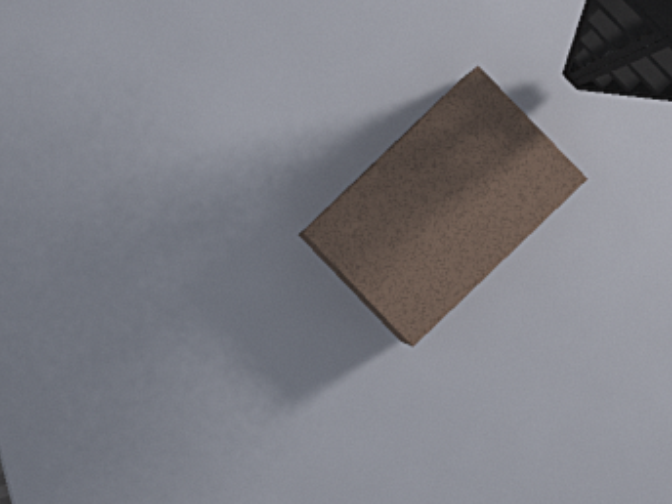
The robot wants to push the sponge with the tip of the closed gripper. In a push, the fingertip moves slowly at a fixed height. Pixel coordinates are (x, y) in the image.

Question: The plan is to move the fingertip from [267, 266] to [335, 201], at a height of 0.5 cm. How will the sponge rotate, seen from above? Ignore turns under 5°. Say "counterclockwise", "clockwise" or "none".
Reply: clockwise
